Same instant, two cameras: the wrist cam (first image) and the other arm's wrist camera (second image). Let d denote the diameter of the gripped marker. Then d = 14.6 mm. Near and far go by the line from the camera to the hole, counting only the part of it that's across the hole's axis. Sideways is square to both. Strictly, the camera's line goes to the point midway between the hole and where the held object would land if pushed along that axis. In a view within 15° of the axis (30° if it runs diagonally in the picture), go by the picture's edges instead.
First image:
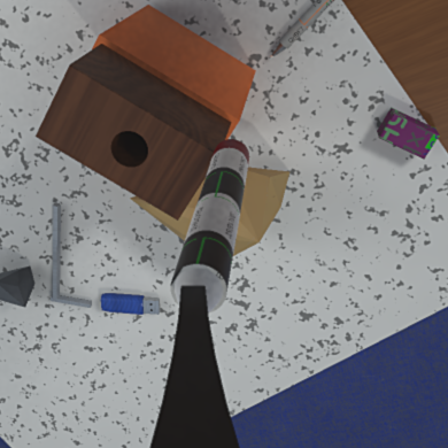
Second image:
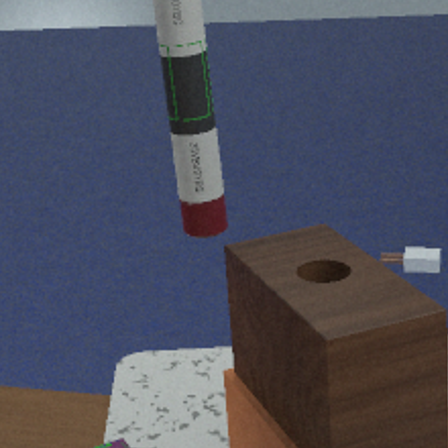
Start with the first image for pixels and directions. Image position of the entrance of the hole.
[129, 149]
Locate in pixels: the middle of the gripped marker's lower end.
[231, 155]
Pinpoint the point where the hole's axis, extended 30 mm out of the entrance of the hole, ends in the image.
[110, 175]
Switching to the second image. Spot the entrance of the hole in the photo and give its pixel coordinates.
[323, 271]
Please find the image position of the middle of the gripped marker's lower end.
[206, 230]
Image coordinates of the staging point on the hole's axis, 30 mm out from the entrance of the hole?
[319, 177]
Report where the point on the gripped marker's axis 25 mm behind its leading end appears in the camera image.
[196, 158]
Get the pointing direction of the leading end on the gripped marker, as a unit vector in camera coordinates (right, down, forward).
[0.14, 0.94, 0.31]
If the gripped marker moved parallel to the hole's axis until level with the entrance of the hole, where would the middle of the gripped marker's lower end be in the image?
[207, 243]
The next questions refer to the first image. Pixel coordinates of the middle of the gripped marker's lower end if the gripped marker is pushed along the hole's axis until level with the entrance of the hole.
[232, 151]
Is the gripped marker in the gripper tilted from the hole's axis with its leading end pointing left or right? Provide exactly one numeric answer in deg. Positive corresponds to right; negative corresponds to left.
-1
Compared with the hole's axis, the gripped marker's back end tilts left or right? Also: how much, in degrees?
1° right
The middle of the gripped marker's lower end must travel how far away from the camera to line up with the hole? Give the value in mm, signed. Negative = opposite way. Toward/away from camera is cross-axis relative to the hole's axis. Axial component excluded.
21
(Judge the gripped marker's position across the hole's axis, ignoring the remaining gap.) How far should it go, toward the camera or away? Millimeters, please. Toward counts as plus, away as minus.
-21 mm
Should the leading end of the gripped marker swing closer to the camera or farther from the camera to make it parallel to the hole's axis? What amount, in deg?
2° closer
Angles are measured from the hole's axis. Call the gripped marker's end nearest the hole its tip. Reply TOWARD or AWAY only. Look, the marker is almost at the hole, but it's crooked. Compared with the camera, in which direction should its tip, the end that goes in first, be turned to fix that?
TOWARD
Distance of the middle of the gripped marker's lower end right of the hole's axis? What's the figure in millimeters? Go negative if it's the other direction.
39
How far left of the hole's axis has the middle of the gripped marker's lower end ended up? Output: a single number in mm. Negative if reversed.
-39
